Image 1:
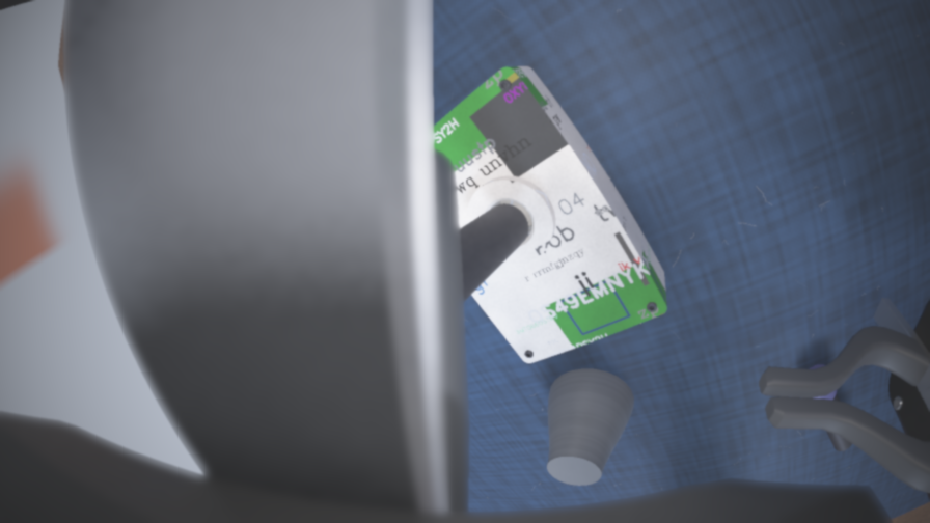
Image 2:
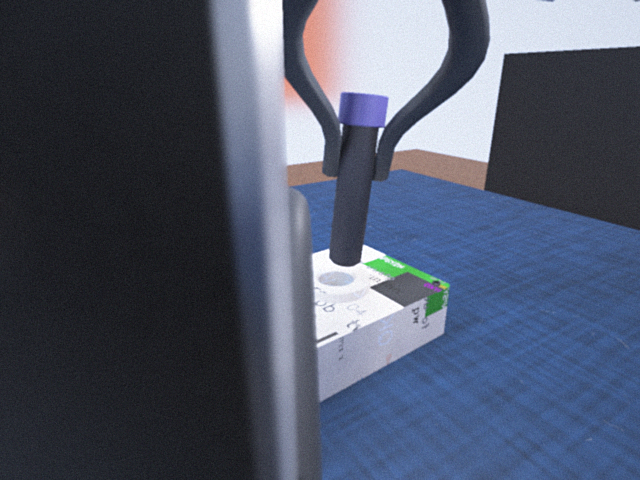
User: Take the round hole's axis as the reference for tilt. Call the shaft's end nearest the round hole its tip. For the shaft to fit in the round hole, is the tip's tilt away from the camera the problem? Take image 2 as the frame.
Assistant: No

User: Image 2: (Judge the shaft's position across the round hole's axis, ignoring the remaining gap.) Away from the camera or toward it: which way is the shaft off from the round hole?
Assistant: toward

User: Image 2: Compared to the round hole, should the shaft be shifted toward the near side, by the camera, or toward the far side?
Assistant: Toward the far side, 2.8 mm.

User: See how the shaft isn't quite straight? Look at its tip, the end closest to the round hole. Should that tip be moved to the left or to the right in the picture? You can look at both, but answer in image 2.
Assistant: Right

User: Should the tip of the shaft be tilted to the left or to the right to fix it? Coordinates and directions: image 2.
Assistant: The tip should be tilted to the right.

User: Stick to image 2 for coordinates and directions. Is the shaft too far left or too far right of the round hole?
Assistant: right

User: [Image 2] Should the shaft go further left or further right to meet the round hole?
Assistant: left

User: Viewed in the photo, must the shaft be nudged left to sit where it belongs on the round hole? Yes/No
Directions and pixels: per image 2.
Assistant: Yes
